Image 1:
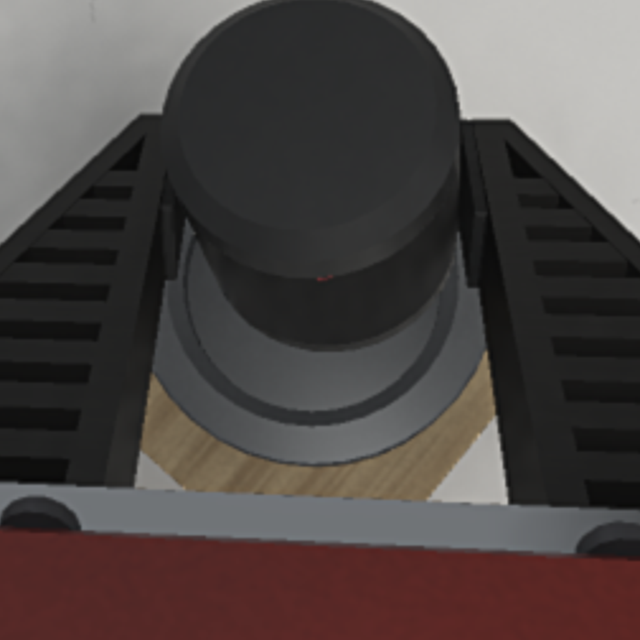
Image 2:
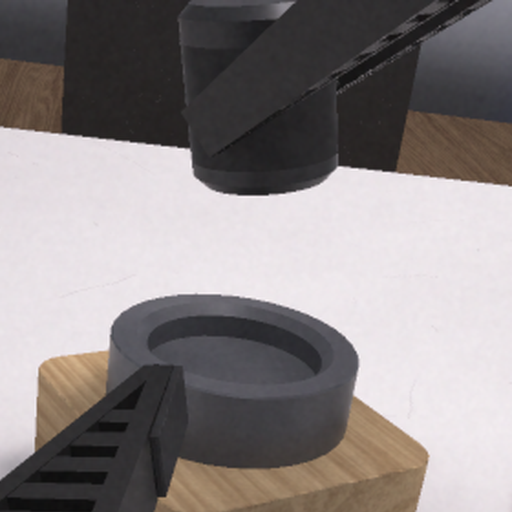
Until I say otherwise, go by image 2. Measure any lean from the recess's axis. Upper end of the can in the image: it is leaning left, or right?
left
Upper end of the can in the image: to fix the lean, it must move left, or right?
right
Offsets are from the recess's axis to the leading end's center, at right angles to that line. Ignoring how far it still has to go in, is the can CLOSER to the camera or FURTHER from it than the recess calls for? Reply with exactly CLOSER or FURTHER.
FURTHER
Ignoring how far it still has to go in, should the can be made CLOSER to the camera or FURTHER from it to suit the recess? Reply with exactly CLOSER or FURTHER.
CLOSER
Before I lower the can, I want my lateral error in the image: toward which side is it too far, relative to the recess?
The right.
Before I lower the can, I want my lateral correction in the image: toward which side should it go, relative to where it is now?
The left.
